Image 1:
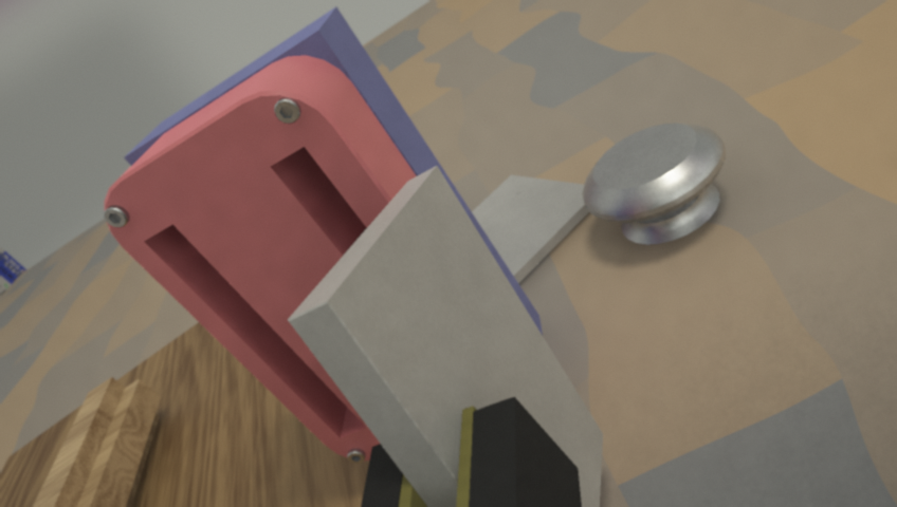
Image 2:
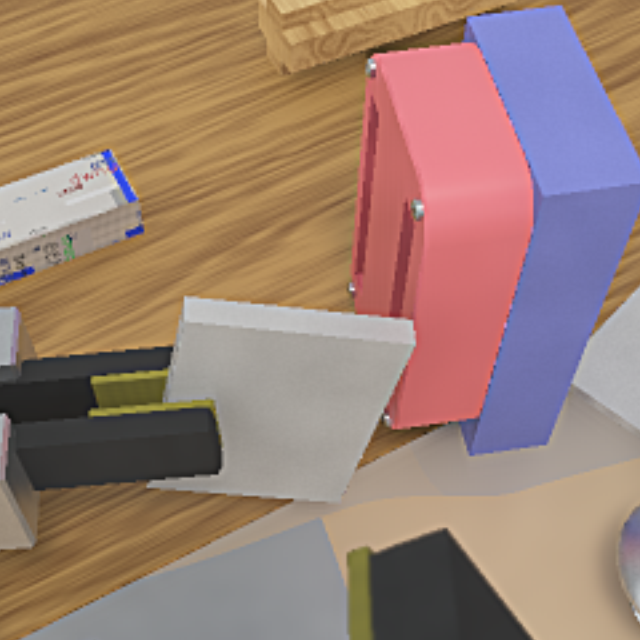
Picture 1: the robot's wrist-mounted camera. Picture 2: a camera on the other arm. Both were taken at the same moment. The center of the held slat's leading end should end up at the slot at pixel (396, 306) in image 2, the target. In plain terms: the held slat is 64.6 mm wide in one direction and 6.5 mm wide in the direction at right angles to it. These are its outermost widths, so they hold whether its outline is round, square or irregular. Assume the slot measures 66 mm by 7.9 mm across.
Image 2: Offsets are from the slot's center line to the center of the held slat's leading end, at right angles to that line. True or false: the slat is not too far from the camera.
True

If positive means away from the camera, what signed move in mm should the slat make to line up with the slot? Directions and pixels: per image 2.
+0.6 mm

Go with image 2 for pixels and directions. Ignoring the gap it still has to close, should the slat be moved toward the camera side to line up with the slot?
No

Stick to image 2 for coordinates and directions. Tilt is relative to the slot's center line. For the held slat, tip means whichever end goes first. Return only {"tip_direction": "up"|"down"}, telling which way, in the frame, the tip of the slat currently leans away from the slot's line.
{"tip_direction": "down"}

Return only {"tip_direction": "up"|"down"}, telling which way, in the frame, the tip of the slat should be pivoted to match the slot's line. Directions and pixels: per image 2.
{"tip_direction": "up"}

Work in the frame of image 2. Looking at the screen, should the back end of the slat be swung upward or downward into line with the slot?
downward

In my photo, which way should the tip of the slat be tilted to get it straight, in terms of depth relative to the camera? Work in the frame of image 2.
Toward the camera

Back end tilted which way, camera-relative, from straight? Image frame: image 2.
Toward the camera.

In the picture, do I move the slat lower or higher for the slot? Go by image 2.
Move it higher in the picture.

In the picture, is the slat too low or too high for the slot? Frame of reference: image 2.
It's too low in the picture.

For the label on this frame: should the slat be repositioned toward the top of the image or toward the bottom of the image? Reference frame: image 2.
Top
